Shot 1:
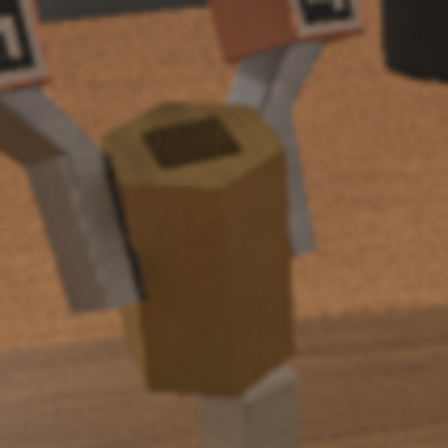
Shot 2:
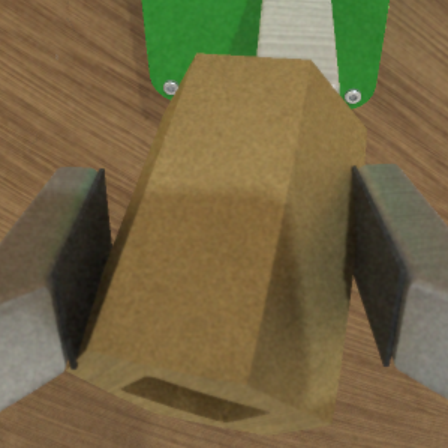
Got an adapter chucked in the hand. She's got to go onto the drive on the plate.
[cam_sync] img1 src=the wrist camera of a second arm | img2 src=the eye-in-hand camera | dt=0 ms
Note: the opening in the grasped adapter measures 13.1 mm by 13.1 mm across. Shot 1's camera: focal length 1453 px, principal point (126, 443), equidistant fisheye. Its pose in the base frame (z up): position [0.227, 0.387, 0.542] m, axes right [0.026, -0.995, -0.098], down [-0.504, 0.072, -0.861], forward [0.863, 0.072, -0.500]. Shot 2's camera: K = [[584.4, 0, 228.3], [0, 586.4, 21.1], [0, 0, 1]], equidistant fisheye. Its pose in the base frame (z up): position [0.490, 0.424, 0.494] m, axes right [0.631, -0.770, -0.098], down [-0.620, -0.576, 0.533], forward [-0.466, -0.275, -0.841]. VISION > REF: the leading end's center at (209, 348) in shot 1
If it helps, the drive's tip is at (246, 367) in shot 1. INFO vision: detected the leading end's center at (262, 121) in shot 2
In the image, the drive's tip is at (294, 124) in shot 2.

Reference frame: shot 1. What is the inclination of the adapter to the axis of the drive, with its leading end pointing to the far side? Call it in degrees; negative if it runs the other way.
11

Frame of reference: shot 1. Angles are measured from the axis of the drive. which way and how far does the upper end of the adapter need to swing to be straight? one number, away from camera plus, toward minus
+11°

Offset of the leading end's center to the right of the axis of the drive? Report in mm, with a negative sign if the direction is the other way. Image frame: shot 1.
-6.1

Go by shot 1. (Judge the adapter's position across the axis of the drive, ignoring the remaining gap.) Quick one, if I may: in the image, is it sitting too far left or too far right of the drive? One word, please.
left

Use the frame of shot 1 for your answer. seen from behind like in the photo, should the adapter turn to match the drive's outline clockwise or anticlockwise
anticlockwise

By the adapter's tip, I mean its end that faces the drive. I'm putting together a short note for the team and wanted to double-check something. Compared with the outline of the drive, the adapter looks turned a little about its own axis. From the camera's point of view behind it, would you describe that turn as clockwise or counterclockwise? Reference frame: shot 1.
Clockwise

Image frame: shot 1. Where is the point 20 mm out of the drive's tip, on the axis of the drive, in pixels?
(239, 259)

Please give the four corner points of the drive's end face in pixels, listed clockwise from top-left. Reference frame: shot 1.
(203, 368), (248, 347), (290, 365), (244, 388)

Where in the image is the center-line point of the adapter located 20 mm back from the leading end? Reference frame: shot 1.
(200, 250)

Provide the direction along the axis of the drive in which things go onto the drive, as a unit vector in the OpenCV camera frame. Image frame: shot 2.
[0.10, -0.53, 0.84]

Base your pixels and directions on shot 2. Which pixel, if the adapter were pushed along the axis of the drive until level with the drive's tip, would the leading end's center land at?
(263, 102)

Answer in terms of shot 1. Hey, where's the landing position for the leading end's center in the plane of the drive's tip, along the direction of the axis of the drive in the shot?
(210, 370)
